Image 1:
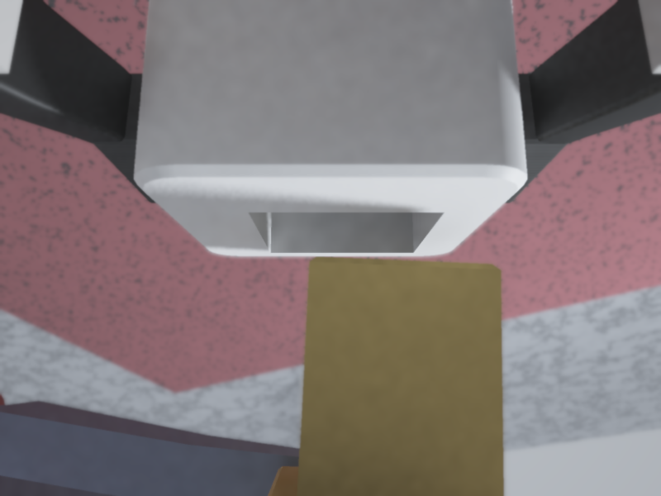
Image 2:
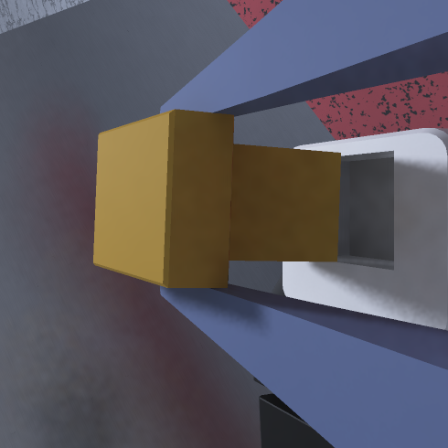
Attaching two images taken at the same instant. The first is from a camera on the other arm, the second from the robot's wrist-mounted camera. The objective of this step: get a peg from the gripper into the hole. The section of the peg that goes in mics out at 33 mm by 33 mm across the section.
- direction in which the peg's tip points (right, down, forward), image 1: [0.04, -0.98, 0.17]
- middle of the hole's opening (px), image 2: (342, 209)
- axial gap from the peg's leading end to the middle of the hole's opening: 7.2 mm
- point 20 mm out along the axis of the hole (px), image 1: (344, 334)
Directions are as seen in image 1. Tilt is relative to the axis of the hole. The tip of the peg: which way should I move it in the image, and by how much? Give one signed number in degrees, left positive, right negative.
3°
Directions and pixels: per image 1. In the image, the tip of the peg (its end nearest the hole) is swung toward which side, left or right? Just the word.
right
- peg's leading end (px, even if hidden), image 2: (298, 206)
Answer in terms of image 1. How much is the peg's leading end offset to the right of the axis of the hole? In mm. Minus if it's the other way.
10.0
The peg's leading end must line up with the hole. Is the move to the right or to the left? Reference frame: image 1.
left
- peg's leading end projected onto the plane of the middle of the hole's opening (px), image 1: (392, 236)
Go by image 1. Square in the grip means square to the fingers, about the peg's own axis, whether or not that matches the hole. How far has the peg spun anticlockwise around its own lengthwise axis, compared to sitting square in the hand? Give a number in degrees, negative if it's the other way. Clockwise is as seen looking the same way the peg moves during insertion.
0
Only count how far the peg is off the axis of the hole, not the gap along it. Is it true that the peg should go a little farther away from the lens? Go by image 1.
No
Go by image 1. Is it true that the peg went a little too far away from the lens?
Yes
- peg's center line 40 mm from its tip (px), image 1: (388, 479)
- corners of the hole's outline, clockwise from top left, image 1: (248, 212), (444, 212), (413, 252), (270, 252)
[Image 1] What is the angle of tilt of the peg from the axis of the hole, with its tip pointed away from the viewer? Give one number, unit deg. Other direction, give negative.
-2
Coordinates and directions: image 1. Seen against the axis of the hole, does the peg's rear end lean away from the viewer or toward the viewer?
away
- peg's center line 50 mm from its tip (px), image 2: (164, 200)
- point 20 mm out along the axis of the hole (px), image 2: (287, 209)
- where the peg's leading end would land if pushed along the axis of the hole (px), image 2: (316, 206)
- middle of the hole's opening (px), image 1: (343, 235)
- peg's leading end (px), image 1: (393, 271)
